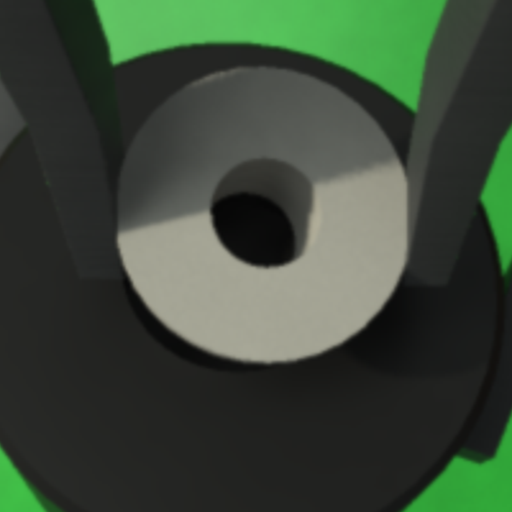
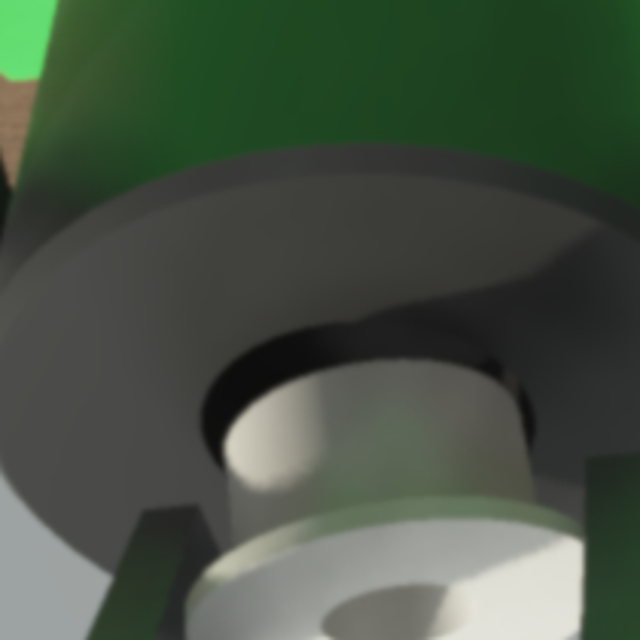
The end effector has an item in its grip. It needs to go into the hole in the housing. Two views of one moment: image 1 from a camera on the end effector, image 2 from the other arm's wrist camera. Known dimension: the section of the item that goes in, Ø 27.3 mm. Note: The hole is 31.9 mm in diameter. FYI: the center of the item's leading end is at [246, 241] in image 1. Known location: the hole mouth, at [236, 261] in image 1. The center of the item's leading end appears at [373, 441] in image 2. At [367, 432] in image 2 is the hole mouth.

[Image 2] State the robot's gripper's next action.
Tilt the item's rear end 8 deg left and 7 deg closer to the camera, pivoting on its leading end. Move the item 2.1 mm farther from the camera. Then slide it straight in.
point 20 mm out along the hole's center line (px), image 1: [241, 205]
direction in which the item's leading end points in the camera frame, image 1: [-0.15, 0.09, 0.99]
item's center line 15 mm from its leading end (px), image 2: [395, 588]
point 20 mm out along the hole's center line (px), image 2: [363, 614]
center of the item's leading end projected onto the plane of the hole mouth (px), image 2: [374, 418]
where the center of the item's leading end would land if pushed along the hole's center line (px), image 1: [245, 249]

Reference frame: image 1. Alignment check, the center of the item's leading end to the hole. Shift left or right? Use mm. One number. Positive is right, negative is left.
-1.0

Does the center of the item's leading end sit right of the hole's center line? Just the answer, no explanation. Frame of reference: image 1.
yes

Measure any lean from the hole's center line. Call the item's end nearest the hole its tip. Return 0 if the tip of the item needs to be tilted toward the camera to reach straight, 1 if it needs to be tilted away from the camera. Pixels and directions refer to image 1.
0

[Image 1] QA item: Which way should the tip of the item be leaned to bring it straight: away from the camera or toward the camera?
The tip should be leaned 9° toward the camera.
